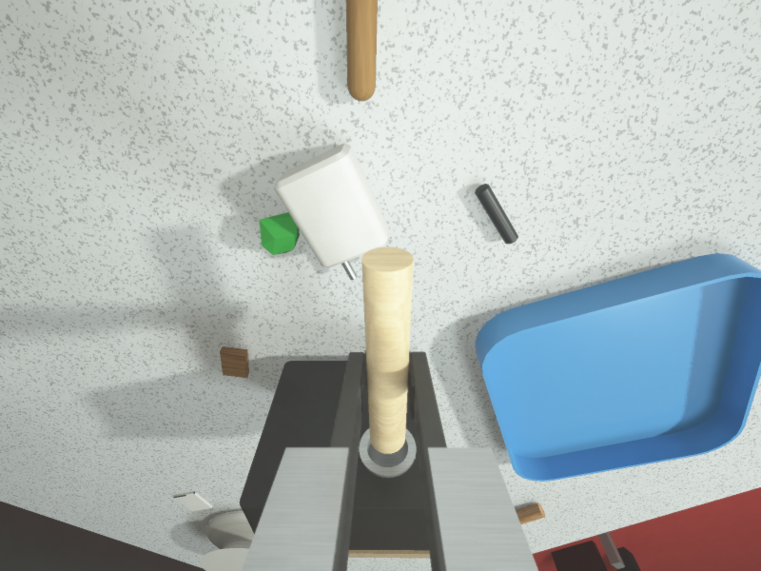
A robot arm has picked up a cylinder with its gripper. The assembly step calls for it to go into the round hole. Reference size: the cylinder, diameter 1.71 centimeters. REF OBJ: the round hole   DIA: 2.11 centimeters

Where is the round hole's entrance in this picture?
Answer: [387, 447]

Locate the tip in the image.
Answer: [387, 436]

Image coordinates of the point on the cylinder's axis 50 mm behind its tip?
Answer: [387, 362]

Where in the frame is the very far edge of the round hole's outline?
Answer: [387, 428]

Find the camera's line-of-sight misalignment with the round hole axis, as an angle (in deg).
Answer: 32 degrees

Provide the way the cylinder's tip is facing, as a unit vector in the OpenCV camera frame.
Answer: [0.01, 0.84, 0.55]

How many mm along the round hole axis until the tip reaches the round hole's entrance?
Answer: 13.5 mm

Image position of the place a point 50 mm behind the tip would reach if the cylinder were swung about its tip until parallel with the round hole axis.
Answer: [387, 363]

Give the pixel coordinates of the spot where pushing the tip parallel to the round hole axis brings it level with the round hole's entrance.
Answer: [387, 452]

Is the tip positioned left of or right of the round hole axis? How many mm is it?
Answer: Right, 0.1 mm

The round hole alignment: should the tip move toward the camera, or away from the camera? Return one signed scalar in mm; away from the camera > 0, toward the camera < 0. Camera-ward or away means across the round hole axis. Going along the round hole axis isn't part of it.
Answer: 3.0

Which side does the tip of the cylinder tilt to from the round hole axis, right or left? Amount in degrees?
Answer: 0 degrees

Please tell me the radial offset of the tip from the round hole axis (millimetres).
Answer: 3.0 mm
